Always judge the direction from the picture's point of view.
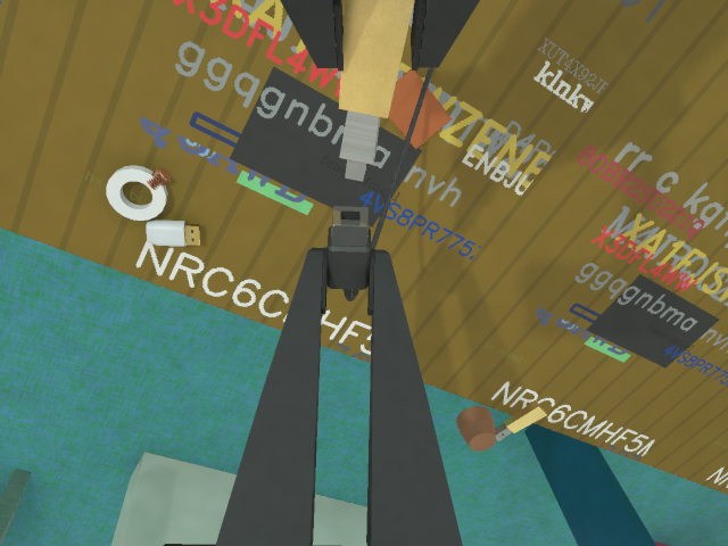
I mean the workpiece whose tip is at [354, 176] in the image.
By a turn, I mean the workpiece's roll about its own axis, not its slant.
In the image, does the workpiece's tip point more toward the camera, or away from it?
away
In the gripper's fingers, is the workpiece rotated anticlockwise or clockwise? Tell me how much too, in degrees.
9° clockwise
